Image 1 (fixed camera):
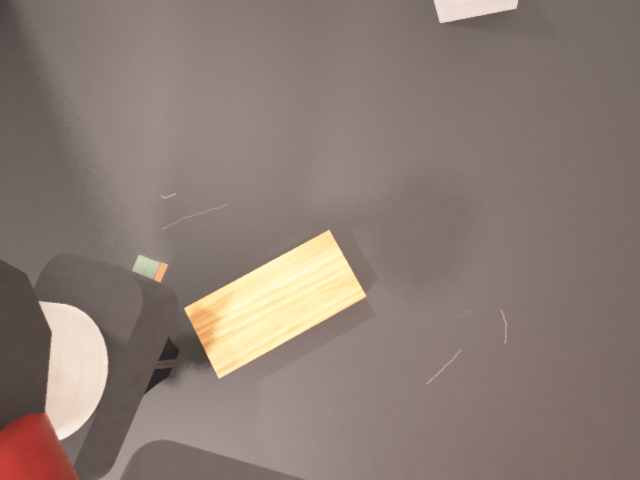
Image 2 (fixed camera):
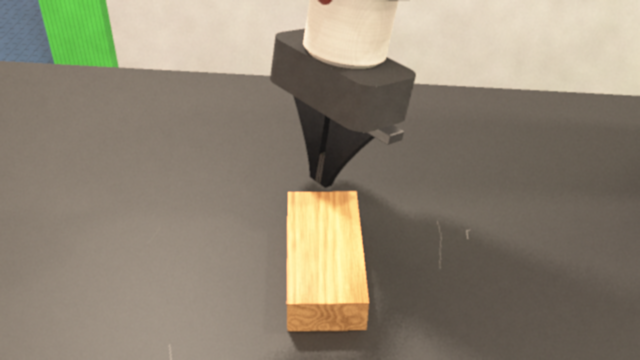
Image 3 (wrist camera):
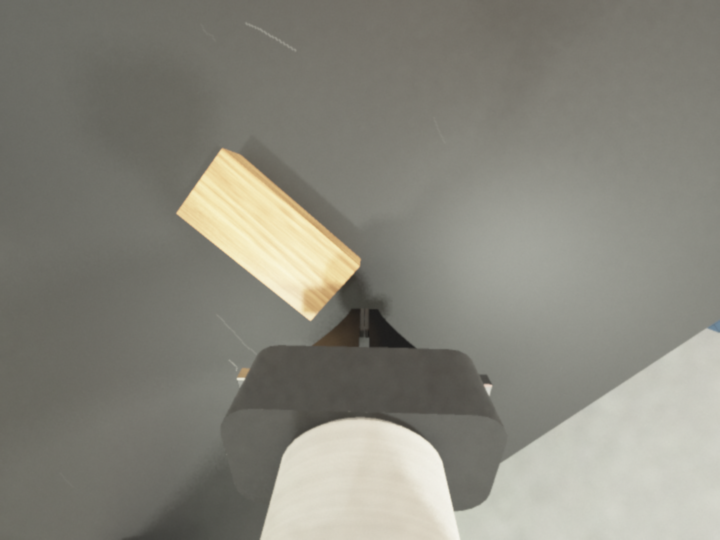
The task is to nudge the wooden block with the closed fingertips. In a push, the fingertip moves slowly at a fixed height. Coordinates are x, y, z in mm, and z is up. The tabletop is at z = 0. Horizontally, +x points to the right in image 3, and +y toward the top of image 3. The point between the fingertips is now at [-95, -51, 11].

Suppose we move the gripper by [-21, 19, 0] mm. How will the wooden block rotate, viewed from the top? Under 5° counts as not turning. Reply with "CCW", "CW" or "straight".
straight

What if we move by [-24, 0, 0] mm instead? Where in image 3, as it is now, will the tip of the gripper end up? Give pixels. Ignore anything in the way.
[321, 311]

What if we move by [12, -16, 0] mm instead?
[386, 339]

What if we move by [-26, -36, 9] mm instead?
[316, 379]

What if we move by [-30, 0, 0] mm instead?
[310, 311]

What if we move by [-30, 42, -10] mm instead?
[311, 233]
